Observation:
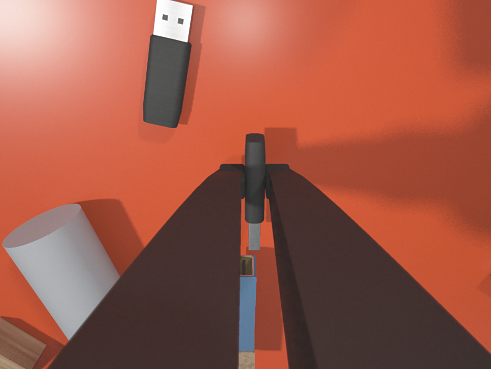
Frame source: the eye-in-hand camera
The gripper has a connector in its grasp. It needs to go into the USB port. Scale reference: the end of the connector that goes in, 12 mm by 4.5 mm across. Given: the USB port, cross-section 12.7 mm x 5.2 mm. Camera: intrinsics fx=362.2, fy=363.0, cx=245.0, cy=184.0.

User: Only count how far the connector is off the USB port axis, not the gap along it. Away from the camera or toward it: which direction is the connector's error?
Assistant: Toward the camera.
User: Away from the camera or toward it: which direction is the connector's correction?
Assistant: Away from the camera.
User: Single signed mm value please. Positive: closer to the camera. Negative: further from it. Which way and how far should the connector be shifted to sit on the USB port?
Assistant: -3.2
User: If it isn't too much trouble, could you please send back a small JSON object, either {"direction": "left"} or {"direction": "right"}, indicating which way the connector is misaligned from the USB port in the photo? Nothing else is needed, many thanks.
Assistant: {"direction": "right"}
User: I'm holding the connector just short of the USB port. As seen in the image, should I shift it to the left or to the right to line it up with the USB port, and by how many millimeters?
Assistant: To the left, 2.9 mm
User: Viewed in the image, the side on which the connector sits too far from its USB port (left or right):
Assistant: Right
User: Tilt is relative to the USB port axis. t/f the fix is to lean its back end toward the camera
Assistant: true
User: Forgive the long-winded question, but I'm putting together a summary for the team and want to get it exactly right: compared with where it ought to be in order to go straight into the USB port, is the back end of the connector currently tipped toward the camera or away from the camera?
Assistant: Away
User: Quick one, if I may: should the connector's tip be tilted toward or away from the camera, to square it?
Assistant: Away
